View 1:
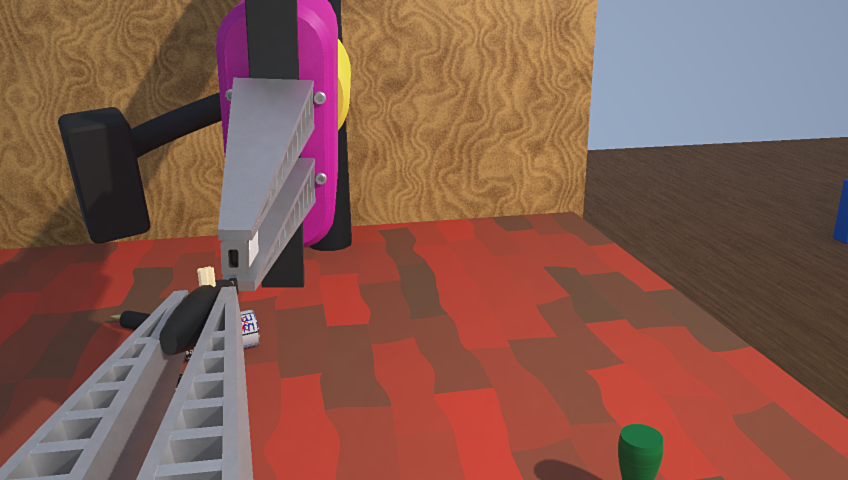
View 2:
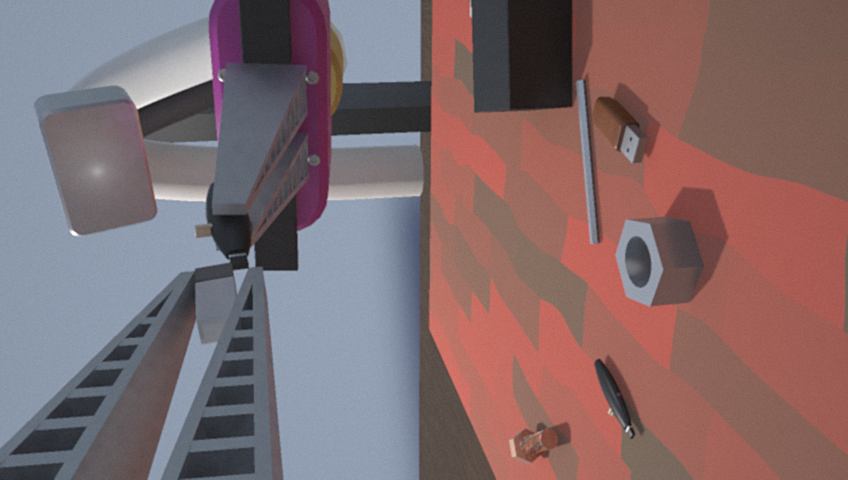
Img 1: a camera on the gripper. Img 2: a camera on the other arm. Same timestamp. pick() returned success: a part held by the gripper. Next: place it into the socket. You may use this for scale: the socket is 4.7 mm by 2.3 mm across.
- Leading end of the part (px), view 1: (234, 285)
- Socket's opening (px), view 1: (233, 258)
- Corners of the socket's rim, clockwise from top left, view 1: (228, 249), (237, 250), (238, 267), (229, 267)
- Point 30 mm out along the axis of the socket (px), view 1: (209, 294)
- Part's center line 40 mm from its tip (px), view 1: (173, 336)
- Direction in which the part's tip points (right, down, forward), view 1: [0.03, -0.19, 0.98]
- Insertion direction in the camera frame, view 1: [-0.10, -0.23, 0.97]
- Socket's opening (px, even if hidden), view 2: (215, 276)
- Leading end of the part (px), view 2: (240, 266)
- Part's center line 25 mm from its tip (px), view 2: (227, 216)
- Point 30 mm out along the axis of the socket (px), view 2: (210, 225)
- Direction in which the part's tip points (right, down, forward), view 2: [0.35, 0.53, -0.78]
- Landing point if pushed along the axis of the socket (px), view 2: (241, 275)
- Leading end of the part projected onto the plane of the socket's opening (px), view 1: (237, 280)

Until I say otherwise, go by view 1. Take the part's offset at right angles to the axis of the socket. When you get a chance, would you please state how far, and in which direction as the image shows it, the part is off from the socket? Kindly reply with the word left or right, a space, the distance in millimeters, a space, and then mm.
right 1 mm

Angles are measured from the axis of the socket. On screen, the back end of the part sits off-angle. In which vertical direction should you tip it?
Down

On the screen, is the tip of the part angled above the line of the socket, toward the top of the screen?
No

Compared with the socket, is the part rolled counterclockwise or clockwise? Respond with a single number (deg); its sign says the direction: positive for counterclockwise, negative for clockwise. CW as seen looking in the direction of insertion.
5

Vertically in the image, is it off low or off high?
Low

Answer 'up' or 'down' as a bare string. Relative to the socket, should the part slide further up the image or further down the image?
up

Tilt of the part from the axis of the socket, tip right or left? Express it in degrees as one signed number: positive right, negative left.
7
